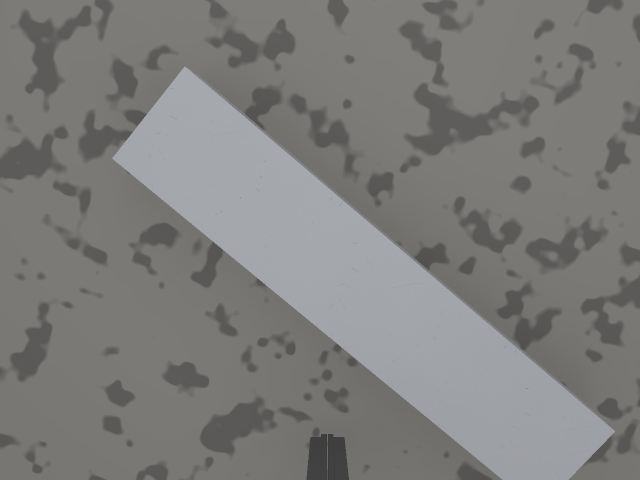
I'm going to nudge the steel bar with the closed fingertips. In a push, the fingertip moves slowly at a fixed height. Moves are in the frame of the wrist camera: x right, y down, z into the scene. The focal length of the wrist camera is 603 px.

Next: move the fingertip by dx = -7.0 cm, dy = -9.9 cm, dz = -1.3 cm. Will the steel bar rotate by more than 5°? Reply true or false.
false
